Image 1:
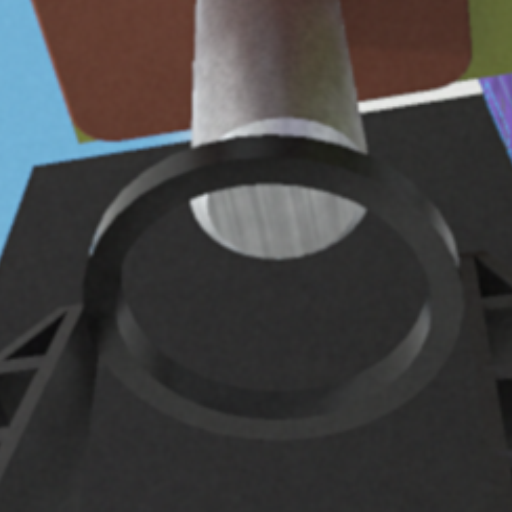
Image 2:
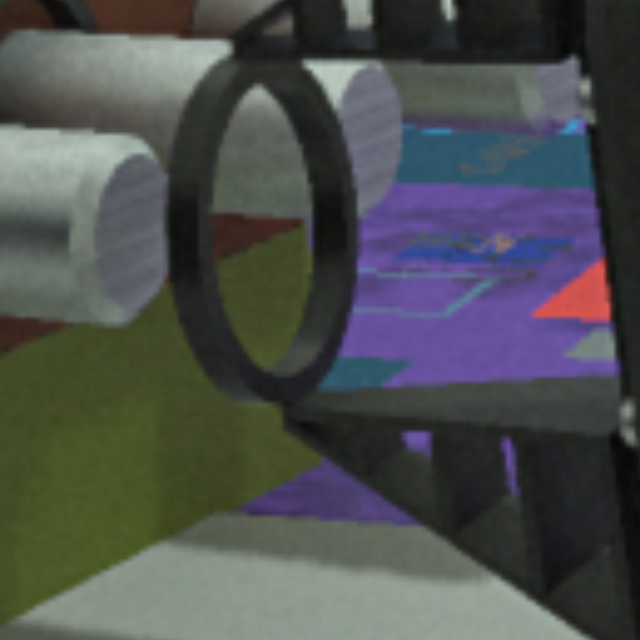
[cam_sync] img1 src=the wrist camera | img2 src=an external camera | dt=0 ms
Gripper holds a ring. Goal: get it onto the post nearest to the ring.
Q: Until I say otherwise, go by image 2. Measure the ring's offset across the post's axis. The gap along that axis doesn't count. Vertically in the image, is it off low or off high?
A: High

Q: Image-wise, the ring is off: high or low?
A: High

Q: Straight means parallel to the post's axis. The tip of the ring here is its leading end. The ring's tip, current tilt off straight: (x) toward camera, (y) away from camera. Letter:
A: x

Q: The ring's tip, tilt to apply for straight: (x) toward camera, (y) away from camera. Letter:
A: y

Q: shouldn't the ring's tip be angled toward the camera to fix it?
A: no

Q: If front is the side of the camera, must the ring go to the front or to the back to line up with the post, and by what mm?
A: To the front, 0.6 mm.

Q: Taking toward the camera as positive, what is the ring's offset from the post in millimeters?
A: -0.6 mm

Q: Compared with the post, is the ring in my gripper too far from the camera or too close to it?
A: It's too far from the camera.

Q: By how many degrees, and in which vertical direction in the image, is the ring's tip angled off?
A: 5.2° down

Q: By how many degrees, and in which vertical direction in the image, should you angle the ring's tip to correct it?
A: 5.2° up
